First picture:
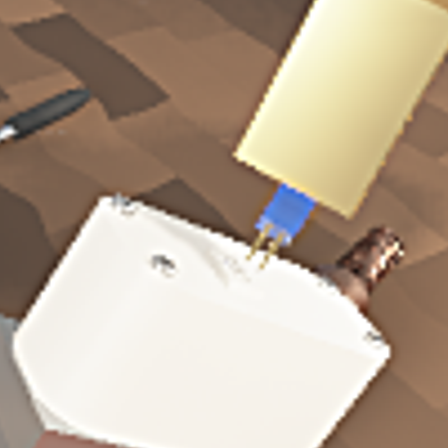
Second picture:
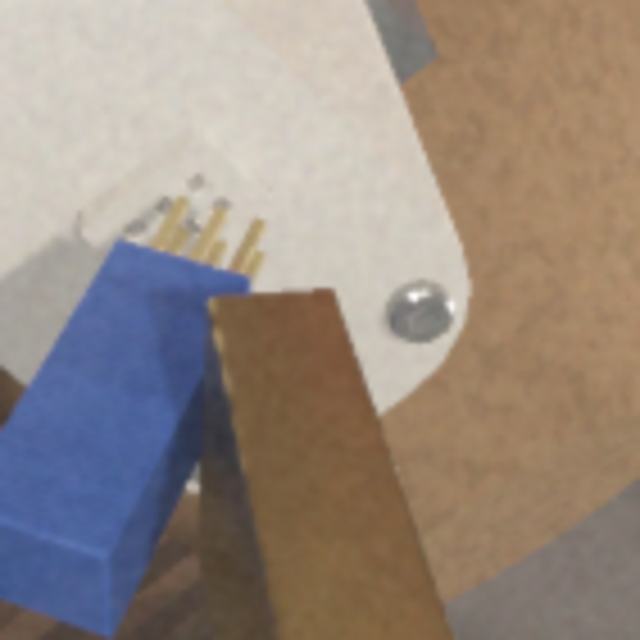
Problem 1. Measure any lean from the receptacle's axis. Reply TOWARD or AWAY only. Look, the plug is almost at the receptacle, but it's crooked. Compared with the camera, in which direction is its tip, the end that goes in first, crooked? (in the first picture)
TOWARD

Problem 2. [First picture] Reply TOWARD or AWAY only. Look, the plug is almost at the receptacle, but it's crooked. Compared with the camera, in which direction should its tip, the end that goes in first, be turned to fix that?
AWAY

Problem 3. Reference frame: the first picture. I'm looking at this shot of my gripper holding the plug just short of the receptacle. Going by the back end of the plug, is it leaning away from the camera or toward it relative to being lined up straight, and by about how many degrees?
Away from the camera, 29.5°

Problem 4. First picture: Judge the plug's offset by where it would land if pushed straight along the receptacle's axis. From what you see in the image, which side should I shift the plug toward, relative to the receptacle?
The left

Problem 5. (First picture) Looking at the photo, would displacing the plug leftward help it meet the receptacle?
Yes

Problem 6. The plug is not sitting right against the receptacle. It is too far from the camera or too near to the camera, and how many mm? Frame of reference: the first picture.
Too near to the camera, by 2 mm.

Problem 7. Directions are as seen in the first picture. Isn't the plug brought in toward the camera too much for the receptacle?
Yes

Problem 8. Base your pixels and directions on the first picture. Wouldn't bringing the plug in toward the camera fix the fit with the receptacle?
No
